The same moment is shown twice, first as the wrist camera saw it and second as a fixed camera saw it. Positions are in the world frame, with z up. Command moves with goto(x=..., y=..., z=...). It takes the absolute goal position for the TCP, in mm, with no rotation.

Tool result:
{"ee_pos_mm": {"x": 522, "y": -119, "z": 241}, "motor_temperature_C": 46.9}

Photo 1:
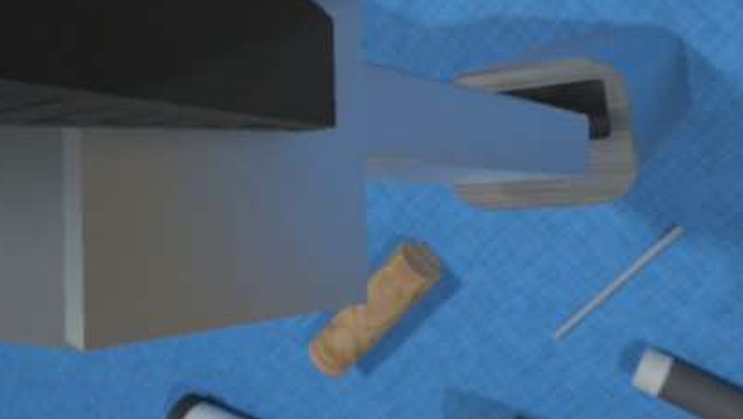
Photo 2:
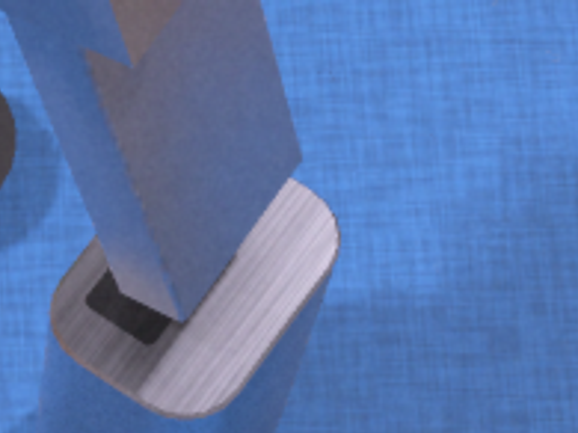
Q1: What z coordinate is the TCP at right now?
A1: 241 mm
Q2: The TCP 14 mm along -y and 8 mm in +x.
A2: goto(x=530, y=-133, z=241)
